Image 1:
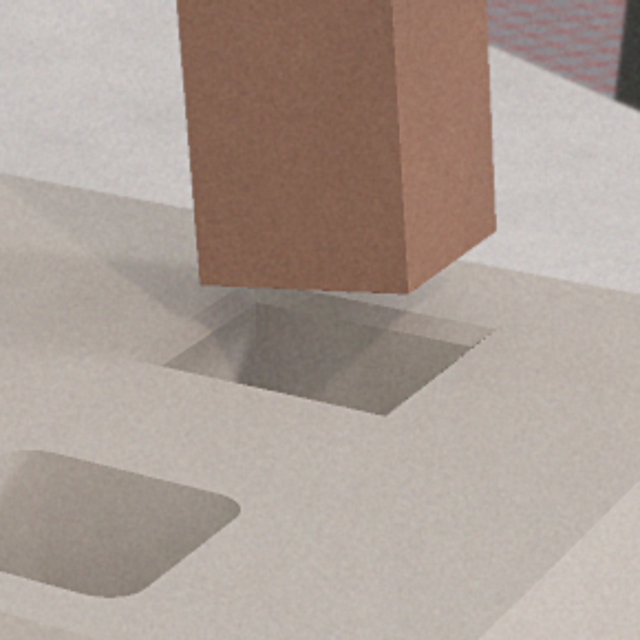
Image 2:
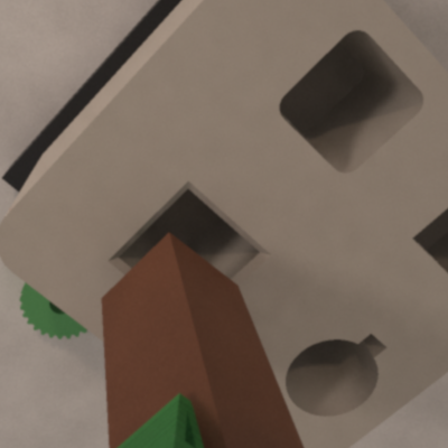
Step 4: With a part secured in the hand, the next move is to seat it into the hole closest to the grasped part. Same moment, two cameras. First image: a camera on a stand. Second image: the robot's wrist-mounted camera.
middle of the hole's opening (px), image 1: [314, 343]
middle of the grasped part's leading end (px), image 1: [349, 258]
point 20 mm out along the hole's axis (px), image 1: [327, 177]
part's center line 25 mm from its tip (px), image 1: [335, 44]
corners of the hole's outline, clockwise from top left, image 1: [151, 356], [258, 286], [474, 330], [376, 406]
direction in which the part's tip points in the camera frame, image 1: [0.14, 0.92, 0.36]
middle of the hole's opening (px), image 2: [189, 258]
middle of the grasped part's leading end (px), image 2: [170, 291]
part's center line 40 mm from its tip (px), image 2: [197, 409]
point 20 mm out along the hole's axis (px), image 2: [194, 295]
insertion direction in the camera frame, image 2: [-0.01, -0.34, 0.94]
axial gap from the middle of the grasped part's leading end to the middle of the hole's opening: 8 mm
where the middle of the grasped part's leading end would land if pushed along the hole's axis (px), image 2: [169, 276]
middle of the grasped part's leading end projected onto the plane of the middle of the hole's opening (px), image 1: [343, 323]
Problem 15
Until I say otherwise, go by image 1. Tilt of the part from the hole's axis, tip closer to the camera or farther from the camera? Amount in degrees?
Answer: closer, 4 degrees
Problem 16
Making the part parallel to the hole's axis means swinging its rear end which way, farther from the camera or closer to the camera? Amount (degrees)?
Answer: closer, 4 degrees
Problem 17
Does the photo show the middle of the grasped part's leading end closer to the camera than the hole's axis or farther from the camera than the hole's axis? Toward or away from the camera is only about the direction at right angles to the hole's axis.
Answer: farther
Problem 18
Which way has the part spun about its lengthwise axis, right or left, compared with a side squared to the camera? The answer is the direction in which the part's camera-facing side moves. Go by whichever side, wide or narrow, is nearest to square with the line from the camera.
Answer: left
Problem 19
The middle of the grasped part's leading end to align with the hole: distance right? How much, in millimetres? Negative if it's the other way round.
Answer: -3
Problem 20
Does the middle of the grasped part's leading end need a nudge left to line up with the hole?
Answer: yes
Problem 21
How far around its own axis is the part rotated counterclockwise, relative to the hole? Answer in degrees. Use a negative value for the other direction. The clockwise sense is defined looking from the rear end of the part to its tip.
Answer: 0
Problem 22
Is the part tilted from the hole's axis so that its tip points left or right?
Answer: right
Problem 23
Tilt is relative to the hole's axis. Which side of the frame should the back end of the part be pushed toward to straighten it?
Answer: Right
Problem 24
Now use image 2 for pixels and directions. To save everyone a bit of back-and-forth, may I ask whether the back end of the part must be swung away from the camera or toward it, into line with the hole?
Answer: Toward
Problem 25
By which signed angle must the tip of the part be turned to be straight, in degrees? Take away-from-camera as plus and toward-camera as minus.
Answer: +7°
